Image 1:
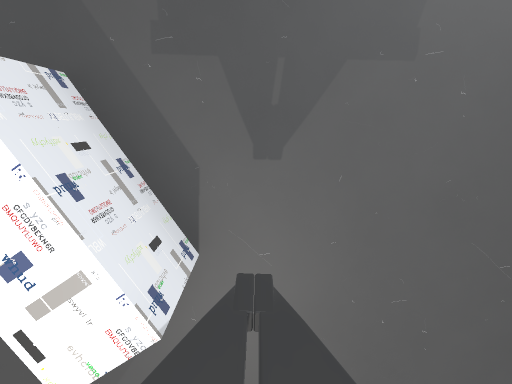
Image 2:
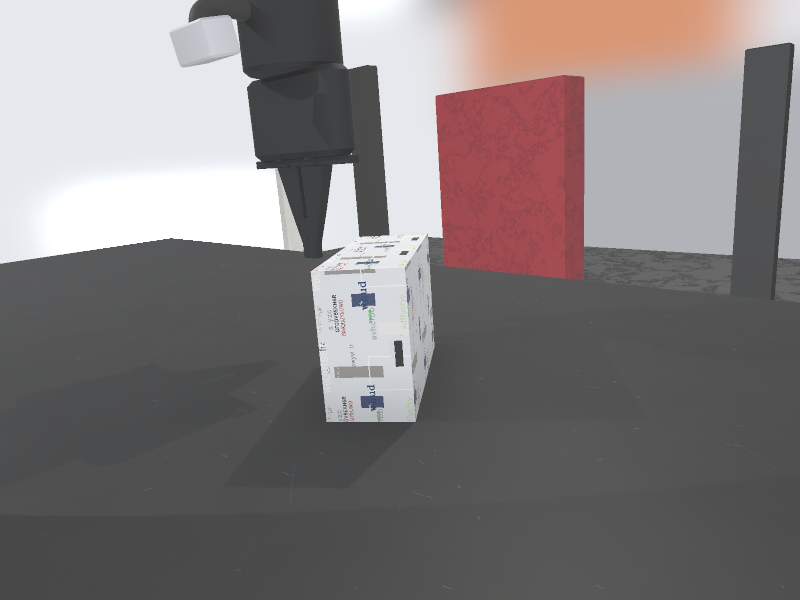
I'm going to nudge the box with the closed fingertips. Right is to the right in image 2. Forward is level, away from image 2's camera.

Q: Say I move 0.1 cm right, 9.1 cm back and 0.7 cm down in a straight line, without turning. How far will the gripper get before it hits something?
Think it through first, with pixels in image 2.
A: Path of the gripper's tip: (313, 257) to (296, 292)
Height above the table: 7.4 cm to 6.6 cm
Nothing is in the way.
Answer: All the way
